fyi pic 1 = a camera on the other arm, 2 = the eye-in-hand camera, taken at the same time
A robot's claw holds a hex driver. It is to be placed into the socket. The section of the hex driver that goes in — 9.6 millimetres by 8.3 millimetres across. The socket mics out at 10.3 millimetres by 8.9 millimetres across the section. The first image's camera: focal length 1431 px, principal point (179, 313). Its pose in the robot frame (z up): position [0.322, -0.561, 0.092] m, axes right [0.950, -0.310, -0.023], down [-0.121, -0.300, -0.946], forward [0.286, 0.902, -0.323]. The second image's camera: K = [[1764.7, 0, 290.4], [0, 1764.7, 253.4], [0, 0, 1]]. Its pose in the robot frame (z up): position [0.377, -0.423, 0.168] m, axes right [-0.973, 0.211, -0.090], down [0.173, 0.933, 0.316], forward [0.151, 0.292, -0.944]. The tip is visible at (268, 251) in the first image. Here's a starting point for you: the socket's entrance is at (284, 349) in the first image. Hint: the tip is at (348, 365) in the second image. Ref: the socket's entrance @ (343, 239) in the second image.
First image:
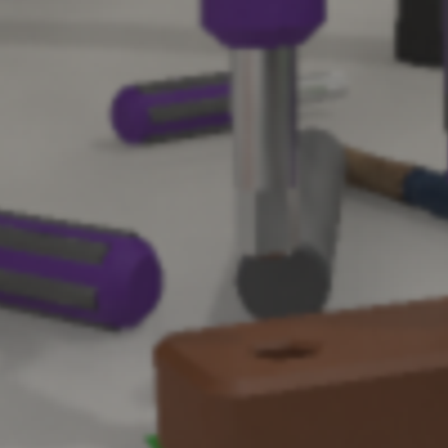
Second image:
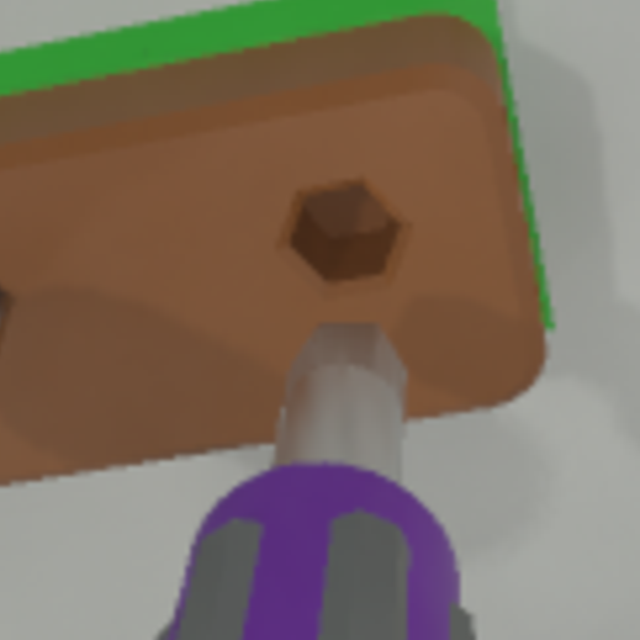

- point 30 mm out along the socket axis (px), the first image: (276, 145)
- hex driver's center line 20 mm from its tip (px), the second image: (334, 483)
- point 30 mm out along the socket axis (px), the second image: (326, 403)
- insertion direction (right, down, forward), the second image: [0.07, -0.41, 0.91]
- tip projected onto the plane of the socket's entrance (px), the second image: (354, 294)
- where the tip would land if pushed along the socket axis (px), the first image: (271, 340)

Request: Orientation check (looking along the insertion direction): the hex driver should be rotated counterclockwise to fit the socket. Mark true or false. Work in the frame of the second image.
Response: True

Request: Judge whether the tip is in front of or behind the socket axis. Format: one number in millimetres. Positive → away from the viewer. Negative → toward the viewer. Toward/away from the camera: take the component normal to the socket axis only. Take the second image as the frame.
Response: 5.3

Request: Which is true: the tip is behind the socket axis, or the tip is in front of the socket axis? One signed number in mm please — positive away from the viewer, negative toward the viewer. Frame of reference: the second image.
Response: 5.3

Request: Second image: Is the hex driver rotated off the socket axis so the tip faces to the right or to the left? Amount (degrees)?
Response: 1° right

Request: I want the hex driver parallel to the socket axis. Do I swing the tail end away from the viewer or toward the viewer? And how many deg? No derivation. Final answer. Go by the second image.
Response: 2° away

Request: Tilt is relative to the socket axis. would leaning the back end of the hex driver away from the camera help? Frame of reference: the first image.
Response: yes

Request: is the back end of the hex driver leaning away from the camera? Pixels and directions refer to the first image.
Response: no

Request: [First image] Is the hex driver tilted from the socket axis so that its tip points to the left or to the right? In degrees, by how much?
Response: 1° left

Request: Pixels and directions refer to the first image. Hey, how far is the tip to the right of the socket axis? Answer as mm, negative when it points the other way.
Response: -1.8

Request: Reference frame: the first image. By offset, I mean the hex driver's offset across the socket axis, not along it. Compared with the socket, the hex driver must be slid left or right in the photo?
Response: Right
